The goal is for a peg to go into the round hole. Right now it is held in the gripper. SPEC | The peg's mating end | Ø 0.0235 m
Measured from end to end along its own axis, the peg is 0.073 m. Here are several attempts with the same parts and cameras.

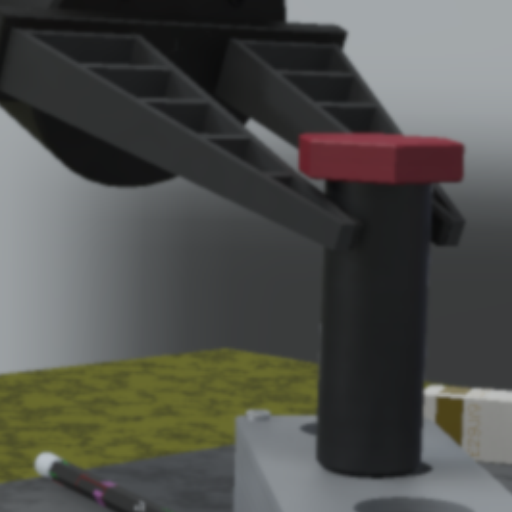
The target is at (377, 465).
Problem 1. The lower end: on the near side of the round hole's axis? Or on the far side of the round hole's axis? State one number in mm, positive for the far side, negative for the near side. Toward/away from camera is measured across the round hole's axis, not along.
-4.8

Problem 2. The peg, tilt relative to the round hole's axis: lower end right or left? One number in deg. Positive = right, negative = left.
0

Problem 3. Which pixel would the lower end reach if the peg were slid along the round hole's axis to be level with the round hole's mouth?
(368, 469)

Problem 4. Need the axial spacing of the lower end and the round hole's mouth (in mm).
0.5

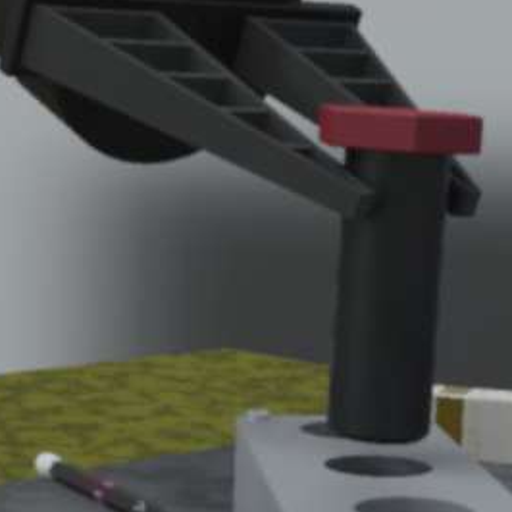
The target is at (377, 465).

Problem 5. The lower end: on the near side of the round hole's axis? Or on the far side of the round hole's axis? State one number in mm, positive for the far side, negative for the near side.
2.4

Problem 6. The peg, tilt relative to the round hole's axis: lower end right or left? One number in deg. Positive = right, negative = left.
-2

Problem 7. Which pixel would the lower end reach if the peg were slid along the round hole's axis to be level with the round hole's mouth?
(376, 463)

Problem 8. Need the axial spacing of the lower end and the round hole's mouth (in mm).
6.6

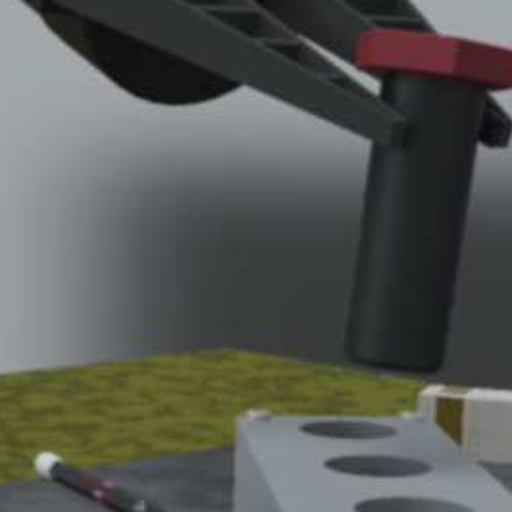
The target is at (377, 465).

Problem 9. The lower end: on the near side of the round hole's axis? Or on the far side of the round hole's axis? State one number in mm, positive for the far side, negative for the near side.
0.8

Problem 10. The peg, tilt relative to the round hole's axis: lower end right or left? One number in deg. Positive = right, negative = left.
-7

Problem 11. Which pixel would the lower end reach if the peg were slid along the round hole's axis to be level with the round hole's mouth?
(387, 465)

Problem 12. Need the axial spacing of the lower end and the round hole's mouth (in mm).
22.6

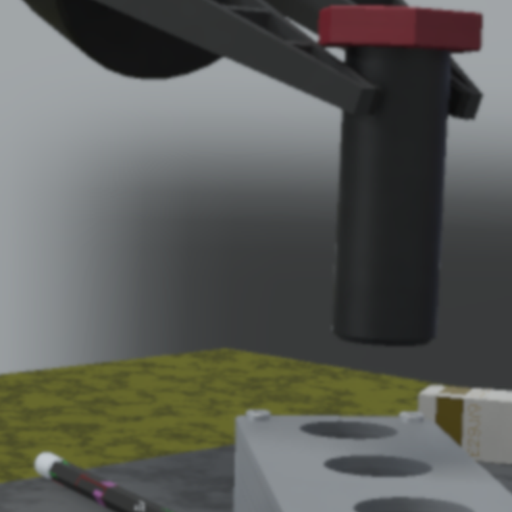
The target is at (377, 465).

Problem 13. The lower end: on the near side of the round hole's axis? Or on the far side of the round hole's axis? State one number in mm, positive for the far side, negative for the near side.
0.1

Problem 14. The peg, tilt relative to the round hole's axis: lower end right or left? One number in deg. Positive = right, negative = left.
-1

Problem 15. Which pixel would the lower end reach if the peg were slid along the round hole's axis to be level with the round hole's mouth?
(379, 466)

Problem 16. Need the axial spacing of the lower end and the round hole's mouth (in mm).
28.5

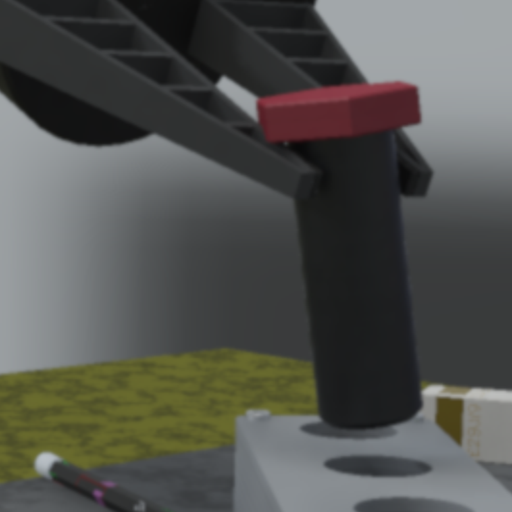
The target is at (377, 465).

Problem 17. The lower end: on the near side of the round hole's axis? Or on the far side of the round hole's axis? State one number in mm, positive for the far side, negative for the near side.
-1.6

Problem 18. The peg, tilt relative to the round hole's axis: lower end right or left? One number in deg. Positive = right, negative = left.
8

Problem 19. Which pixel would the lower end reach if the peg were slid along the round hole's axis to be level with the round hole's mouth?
(369, 467)

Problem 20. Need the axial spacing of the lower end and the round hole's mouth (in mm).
11.2

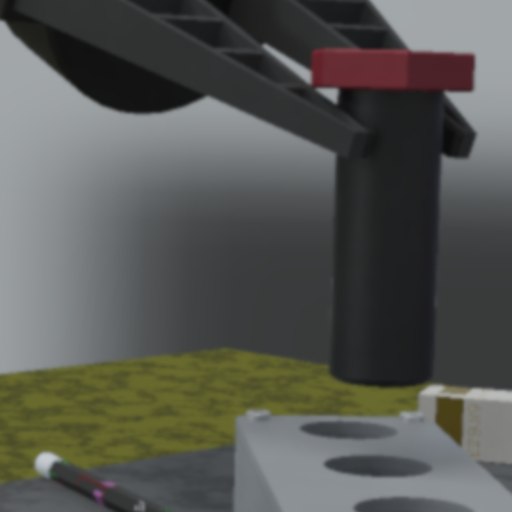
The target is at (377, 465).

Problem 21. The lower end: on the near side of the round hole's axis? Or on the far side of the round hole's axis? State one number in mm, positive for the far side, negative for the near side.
0.0

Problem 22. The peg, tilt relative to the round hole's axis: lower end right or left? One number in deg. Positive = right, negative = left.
0

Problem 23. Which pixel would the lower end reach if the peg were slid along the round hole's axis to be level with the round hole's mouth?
(377, 465)

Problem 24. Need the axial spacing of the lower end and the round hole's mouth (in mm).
19.5

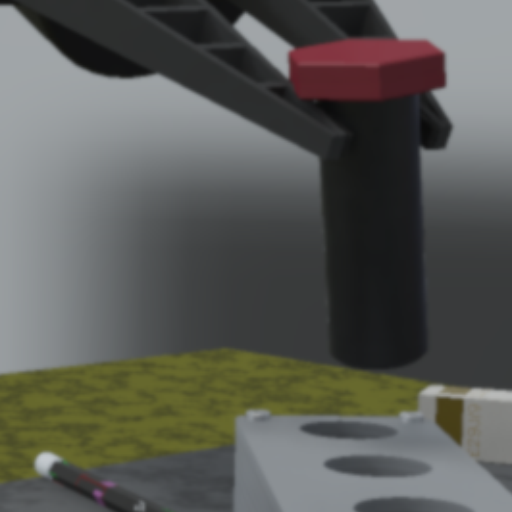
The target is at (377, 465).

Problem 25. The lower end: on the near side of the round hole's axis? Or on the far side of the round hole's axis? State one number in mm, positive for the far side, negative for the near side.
25.3

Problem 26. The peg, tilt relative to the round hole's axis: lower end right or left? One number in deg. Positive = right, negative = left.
4

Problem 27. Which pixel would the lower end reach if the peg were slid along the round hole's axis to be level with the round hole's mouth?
(376, 444)

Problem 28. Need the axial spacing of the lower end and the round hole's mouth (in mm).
21.4

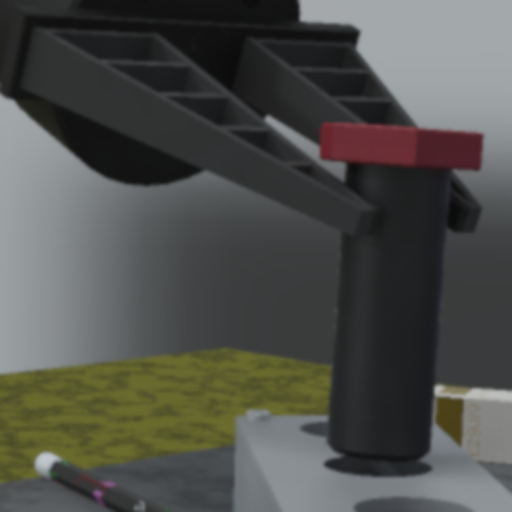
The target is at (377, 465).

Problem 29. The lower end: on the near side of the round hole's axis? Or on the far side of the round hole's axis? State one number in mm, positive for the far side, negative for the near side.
0.1

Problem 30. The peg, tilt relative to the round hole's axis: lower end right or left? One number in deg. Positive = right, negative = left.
-2

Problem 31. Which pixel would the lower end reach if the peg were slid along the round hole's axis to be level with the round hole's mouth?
(377, 465)

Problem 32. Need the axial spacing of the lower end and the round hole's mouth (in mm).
2.9
